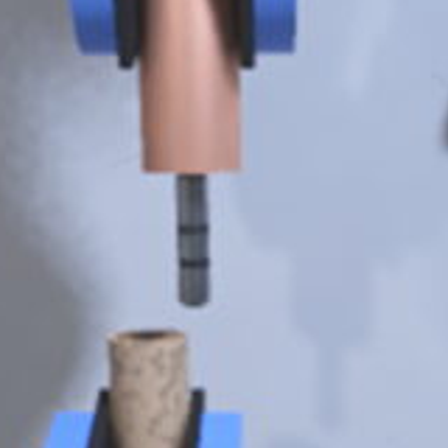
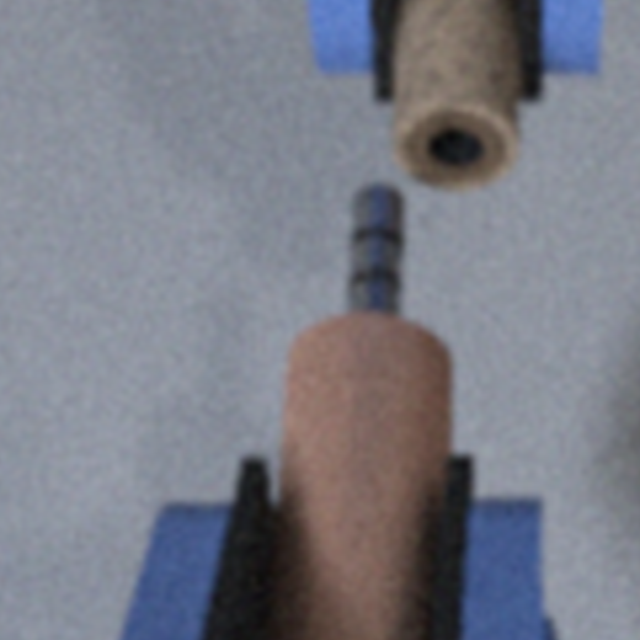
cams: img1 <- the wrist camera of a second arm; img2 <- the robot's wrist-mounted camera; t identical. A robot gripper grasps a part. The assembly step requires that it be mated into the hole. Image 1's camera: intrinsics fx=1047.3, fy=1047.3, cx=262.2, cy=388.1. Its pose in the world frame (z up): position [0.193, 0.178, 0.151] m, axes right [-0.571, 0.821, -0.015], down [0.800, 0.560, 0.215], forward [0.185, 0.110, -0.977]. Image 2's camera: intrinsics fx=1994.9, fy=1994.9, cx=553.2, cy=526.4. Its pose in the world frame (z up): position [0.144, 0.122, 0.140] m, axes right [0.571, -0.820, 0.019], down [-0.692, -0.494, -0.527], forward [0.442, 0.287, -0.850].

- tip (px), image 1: (195, 305)
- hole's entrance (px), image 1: (147, 335)
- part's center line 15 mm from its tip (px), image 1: (191, 161)
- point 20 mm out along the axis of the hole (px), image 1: (141, 141)
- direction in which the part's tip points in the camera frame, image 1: [0.01, 0.97, 0.23]
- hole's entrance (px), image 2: (455, 147)
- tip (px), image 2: (379, 194)
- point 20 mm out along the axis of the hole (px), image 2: (448, 391)
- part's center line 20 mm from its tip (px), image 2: (367, 443)
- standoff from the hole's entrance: 0.0029 m
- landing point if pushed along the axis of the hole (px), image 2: (381, 162)
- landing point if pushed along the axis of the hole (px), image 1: (195, 332)
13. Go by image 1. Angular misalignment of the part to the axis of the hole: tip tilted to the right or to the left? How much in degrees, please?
0°
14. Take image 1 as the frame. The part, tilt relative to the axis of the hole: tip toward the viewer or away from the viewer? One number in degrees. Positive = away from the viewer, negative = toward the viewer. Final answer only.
0
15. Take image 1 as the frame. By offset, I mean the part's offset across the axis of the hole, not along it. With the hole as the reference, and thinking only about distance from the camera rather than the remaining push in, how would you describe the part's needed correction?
Closer to the camera
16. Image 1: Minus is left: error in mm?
5.1 mm
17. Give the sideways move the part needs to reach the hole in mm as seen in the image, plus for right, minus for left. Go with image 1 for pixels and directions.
-5.1 mm
